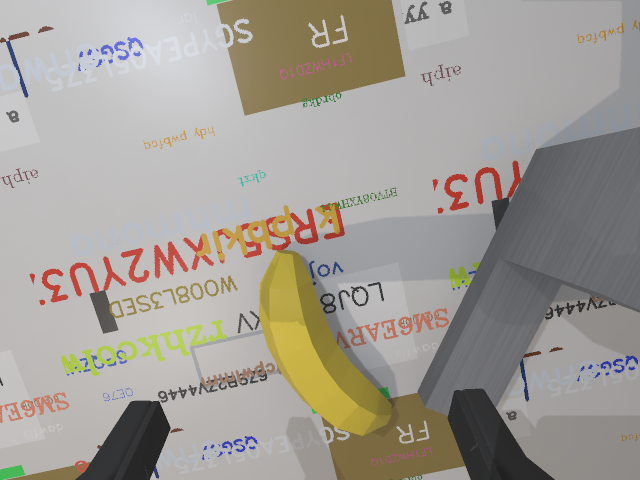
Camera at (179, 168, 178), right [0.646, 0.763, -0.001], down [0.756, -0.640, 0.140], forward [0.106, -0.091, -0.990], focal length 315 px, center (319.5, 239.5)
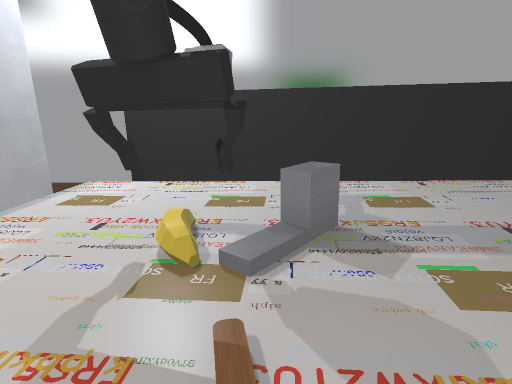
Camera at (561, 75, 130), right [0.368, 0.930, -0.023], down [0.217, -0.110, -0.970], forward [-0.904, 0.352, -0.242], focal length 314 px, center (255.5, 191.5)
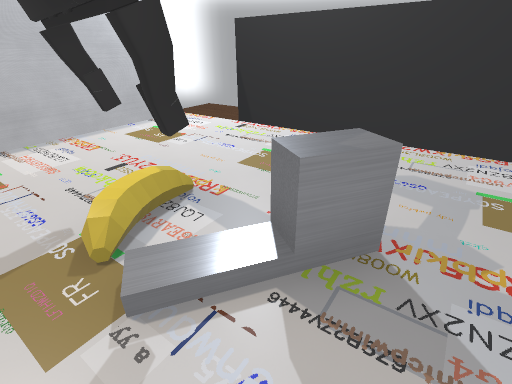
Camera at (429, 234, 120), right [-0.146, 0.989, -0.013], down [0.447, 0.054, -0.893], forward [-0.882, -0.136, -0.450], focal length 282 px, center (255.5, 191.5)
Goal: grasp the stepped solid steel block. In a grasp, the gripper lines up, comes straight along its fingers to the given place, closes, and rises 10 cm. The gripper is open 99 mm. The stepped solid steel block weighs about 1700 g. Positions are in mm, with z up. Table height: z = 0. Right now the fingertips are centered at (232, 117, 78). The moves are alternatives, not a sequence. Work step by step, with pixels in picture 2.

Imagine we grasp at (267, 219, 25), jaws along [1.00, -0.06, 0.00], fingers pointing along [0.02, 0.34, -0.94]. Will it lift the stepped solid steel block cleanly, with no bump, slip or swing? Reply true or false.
Open fingertips: (266, 201) and (302, 228)
Their height above the table: 25 mm
Way in: clear.
The fingers overlap it by 22 mm from their tips.
They meet a corner or a slope.
That's too steep for friction to hold.
Answer: false

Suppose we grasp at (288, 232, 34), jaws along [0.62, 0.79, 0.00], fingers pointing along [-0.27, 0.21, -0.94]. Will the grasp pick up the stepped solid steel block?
Open fingertips: (256, 206) and (351, 212)
Their height above the table: 34 mm
Way in: clear.
The fingers overlap it by 32 mm from their tips.
They meet a corner or a slope.
That's too steep for friction to hold.
Answer: No

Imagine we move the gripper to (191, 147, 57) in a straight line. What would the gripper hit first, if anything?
Path of the gripper's tip: (177, 168) to (199, 178)
Height above the table: 78 mm to 57 mm
Nothing is in the way.
Answer: Nothing
